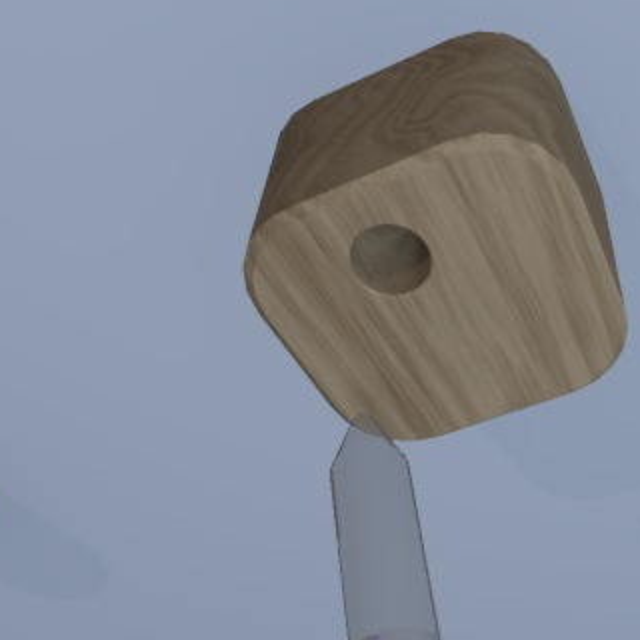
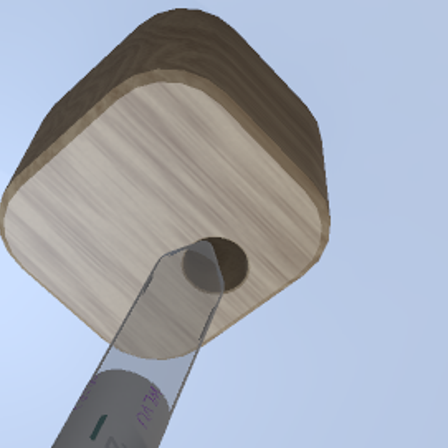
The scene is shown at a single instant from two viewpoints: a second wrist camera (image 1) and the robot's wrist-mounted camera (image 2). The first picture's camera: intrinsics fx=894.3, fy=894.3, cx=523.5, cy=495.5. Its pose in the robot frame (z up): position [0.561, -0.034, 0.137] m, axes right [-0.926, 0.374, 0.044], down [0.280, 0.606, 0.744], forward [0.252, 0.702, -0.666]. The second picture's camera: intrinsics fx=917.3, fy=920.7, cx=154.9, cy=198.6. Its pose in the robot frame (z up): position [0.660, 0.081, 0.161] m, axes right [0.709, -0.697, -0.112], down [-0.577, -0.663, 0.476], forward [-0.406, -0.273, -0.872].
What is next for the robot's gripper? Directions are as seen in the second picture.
Tilt the held vial's back end 11 degrees right, pivoting on its tip. Move the held vial 2 mm right and 14 mm away from the camera. Then slide it straight in.
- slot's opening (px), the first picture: x=390, y=262
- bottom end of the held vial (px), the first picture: x=362, y=419
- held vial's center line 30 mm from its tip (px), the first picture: x=390, y=612
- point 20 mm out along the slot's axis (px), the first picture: x=381, y=357
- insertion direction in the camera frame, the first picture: [-0.04, -0.74, 0.67]
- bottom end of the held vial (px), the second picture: x=204, y=248
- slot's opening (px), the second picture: x=215, y=266
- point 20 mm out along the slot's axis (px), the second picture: x=208, y=339
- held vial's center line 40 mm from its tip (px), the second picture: x=111, y=436
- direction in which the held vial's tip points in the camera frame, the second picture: [0.29, -0.46, 0.84]
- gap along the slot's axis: 17 mm
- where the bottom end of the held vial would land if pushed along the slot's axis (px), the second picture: x=211, y=193
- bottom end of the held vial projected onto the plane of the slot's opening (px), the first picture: x=371, y=340
